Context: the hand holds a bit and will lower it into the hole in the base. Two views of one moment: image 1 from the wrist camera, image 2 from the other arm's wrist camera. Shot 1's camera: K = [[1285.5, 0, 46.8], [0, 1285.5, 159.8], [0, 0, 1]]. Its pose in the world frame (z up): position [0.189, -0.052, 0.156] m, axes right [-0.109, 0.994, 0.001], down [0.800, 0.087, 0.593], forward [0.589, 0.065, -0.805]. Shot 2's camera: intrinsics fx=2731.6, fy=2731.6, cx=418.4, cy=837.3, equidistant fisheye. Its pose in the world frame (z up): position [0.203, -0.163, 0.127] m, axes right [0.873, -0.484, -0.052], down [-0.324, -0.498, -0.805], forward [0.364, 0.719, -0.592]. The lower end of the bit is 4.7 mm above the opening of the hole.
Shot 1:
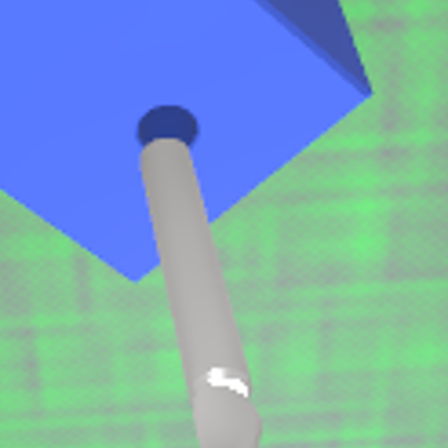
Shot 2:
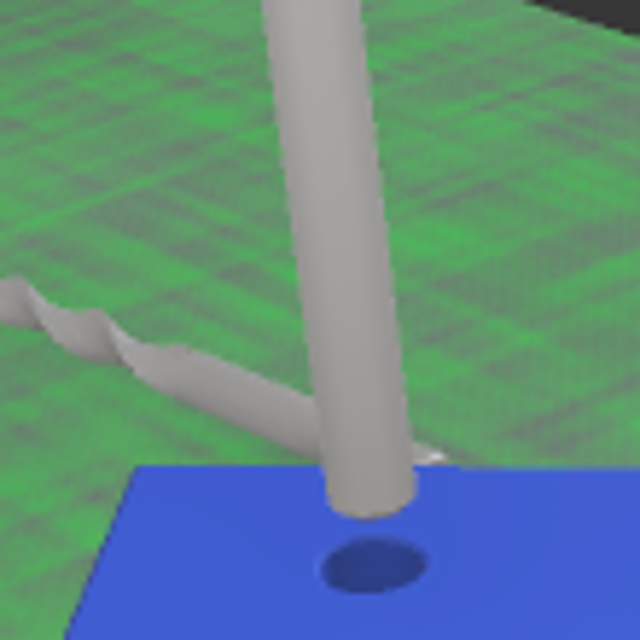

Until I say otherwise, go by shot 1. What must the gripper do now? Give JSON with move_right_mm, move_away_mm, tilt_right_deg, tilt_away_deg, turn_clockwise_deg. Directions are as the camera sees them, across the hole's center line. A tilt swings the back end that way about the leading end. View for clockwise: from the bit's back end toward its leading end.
{"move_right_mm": 0.7, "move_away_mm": 0.1, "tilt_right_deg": -4, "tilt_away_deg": 0, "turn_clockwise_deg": 0}
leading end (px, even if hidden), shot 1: x=164, y=156
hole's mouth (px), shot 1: x=167, y=131
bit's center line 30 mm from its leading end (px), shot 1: x=210, y=349
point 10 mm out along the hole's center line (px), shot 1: x=174, y=186
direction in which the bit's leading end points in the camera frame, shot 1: [-0.06, -0.58, 0.81]
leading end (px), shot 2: x=373, y=503
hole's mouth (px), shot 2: x=371, y=563
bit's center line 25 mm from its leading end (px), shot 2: x=326, y=125
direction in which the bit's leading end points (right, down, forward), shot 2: [0.10, 0.83, 0.55]
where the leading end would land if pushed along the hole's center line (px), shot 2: x=377, y=567
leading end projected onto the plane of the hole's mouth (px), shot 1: x=161, y=131
